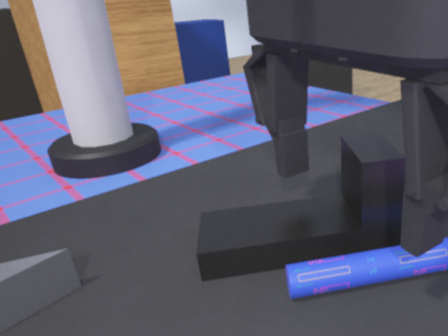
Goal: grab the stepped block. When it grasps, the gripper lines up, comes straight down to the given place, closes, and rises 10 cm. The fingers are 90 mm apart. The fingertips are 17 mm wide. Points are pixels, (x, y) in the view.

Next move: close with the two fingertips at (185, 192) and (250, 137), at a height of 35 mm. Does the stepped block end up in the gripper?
No.
